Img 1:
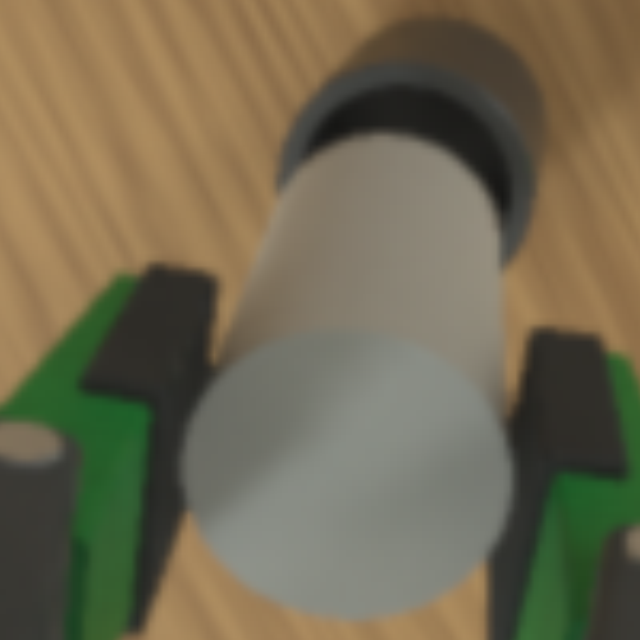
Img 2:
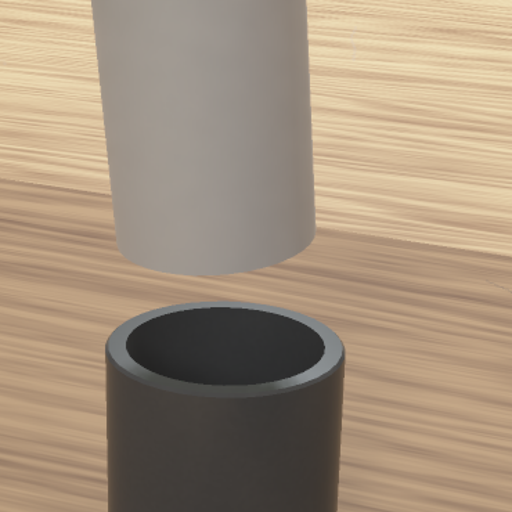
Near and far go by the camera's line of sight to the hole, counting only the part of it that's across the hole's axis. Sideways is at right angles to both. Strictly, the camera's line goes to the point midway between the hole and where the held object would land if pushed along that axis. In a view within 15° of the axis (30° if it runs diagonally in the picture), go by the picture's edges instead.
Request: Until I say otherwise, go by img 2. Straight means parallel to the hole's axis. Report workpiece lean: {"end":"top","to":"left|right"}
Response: {"end":"top","to":"left"}
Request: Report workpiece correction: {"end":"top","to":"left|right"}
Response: {"end":"top","to":"right"}
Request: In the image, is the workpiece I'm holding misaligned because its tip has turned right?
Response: Yes
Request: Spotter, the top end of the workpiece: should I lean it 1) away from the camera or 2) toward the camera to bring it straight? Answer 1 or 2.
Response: 1
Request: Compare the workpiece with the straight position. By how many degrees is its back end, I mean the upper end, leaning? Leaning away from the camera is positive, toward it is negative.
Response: -3°
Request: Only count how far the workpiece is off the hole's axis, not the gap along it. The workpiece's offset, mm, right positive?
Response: -1.4 mm
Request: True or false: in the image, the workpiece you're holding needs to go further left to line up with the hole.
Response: False
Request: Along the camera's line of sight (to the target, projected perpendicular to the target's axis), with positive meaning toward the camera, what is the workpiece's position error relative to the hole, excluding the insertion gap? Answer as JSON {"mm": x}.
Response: {"mm": -1.9}
